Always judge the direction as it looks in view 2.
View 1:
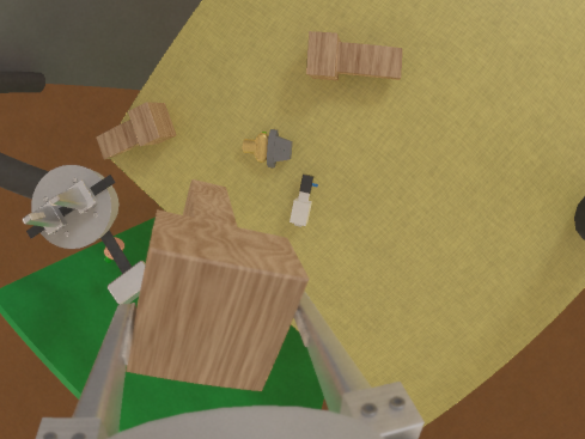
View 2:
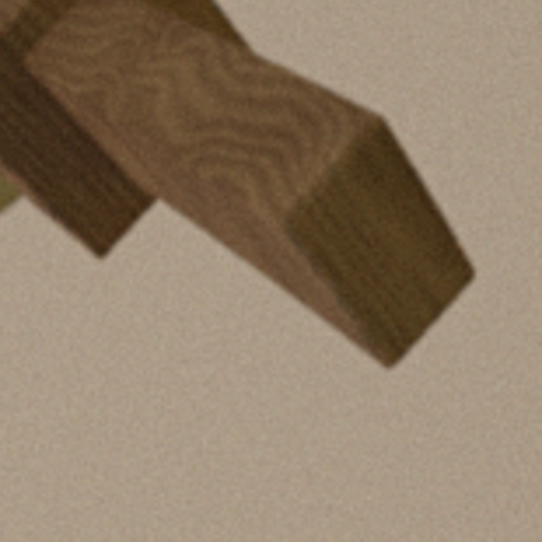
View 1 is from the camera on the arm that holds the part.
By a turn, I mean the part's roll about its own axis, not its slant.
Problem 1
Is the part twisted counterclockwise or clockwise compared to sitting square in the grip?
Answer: counterclockwise
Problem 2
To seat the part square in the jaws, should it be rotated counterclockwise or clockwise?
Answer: clockwise
